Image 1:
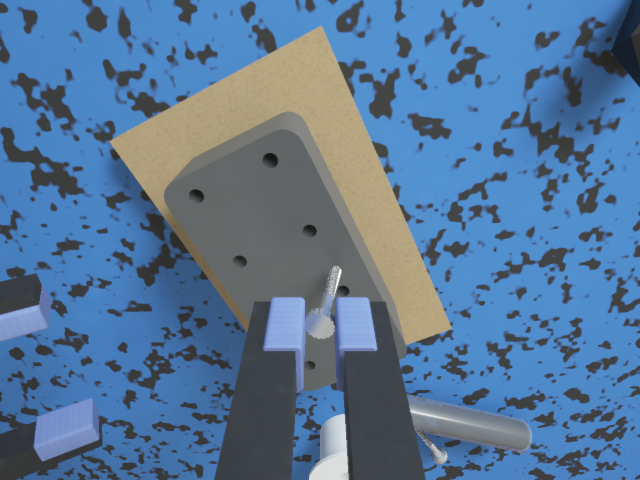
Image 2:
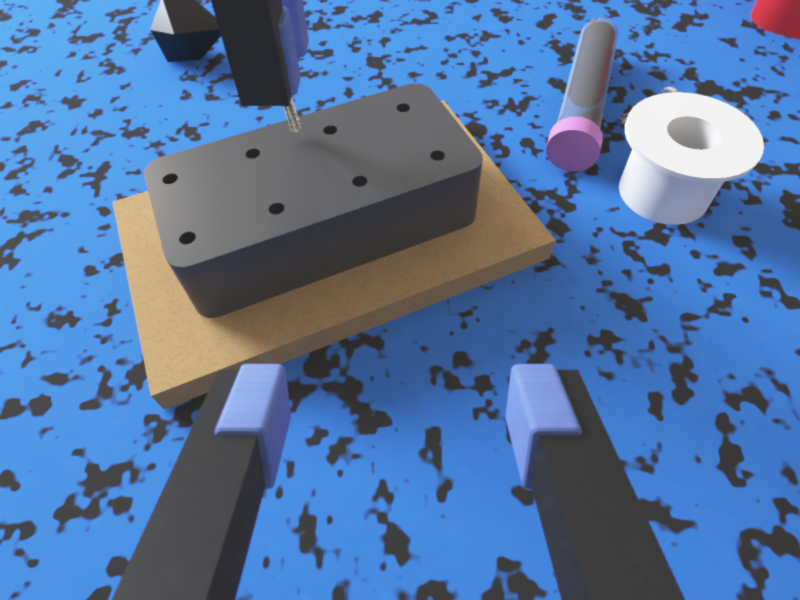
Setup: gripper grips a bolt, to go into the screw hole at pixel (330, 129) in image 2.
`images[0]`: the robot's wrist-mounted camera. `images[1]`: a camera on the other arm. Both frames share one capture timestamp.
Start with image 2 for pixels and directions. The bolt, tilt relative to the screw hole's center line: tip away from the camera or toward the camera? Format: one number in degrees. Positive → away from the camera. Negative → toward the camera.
10
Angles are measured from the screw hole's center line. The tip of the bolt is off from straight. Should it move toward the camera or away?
toward
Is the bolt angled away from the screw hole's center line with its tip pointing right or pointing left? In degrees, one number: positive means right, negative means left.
3
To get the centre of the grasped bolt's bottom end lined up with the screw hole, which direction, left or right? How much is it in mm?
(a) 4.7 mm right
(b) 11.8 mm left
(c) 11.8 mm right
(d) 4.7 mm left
c
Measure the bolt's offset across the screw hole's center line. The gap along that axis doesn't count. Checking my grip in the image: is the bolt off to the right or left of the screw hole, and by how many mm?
Left, 11.8 mm
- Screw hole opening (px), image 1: (342,291)
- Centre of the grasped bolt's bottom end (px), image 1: (336,270)
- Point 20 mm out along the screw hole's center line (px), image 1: (345,324)
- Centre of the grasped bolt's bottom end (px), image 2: (295,127)
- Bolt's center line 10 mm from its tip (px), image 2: (289,107)
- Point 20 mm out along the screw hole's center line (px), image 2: (322,81)
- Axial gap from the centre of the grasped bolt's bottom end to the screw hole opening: 3.2 mm
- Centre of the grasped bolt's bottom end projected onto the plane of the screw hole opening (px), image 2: (297,135)
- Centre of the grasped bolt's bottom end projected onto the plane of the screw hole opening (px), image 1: (335,265)
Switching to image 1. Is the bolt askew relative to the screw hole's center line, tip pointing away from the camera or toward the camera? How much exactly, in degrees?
Away, 2°
